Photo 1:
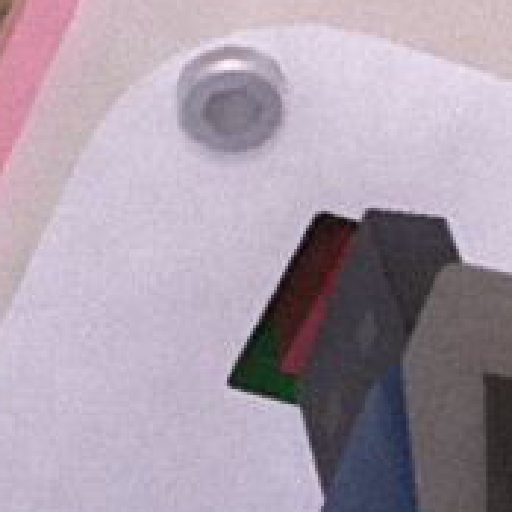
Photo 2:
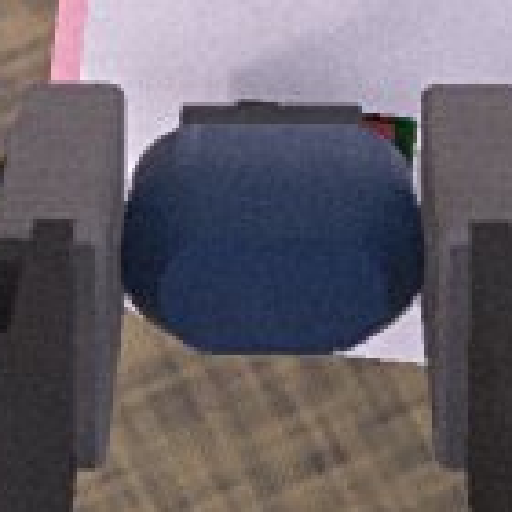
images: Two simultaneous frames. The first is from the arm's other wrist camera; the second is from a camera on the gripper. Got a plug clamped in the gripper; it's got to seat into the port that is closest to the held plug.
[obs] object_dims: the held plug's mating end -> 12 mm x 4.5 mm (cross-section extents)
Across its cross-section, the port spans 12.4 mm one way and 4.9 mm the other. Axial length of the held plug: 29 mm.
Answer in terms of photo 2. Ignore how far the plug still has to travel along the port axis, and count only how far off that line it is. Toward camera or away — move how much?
2 mm away from the camera.
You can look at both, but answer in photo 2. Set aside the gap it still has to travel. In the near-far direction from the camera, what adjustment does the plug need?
Move it farther from the camera.
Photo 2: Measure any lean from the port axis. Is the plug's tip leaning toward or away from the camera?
It's leaning away from the camera.
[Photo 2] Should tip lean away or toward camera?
toward
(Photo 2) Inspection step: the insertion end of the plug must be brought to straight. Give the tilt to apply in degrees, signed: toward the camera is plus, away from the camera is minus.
7°
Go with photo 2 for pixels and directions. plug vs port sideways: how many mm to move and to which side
3 mm, right
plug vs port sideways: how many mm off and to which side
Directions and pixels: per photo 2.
3 mm, left
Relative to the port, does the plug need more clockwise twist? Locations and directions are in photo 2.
Yes.
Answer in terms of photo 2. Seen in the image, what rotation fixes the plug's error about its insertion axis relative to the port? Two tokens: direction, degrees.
clockwise 6
